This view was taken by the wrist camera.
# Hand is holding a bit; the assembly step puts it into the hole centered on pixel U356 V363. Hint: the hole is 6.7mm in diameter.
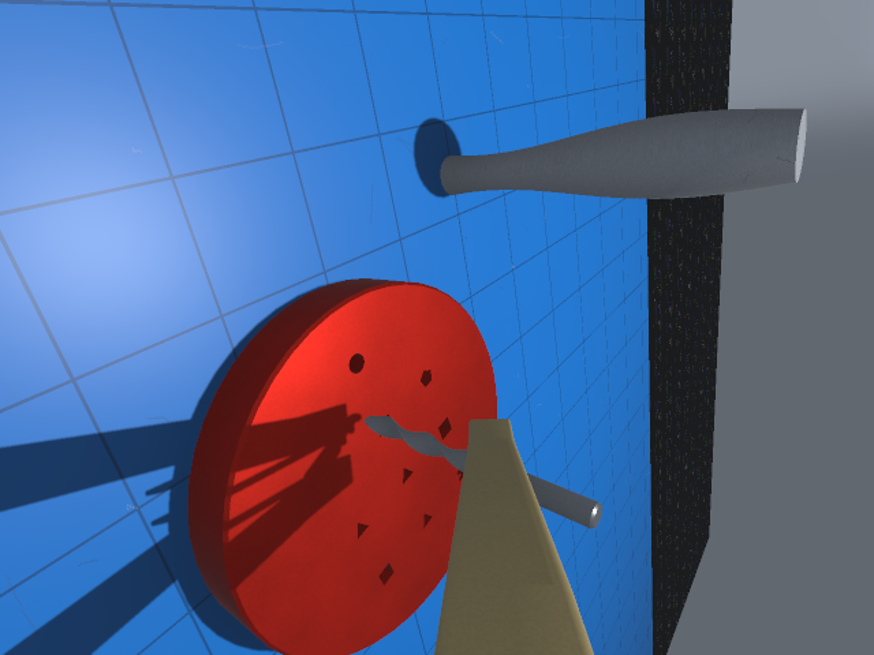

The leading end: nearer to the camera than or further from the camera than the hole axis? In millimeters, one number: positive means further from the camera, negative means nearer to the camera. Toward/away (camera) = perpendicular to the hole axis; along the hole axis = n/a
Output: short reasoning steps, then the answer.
Leading end at (371, 420), hole at (356, 363)
Gap along the axis ≈ 6.4 mm
Pushed straight in, it lands at (357, 415)
Its miss has a component of 16.1 px further from the camera
Scale that way ≈ 2.17 px/mm
Offset = 16.1 / 2.17 = 7.4 mm
Answer: +7.4
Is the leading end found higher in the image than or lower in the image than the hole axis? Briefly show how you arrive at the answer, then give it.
Leading end at (371, 420), hole at (356, 363)
Gap along the axis ≈ 6.4 mm
Pushed straight in, it lands at (357, 415)
Its miss has a component of 49.9 px toward the bottom of the picture
Scale that way ≈ 3.05 px/mm
Offset = 49.9 / 3.05 = 16.4 mm
Answer: Lower
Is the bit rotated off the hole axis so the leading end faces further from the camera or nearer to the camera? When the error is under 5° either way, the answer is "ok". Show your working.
If it were straight, the bit would be seen about 47° from end-on
It's seen about 50° from end-on
Its tail end leans 50 - 47 = 3° further from the camera, so its leading end points nearer to the camera
Answer: ok
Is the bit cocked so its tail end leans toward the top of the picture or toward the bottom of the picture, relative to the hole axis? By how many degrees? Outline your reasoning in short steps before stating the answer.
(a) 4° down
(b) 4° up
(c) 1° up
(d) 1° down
Leading end at (371, 420)
50 mm back along its center line: (501, 475)
If it were straight, that would be at (501, 462)
The difference has a component of 13.0 px toward the bottom of the picture
At about 3.83 px/mm, that's 13.0 / 3.83 = 3.4 mm
Its tail end leans asin(3.4 / 50) = 4° that way, so its leading end points toward the top of the picture
Answer: a
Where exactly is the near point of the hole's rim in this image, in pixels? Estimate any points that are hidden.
(349, 361)
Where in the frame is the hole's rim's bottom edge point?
(353, 373)
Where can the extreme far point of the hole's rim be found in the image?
(363, 365)
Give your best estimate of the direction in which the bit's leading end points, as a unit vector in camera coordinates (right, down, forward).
[-0.78, -0.19, 0.60]
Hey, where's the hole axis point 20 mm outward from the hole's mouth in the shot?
(401, 374)
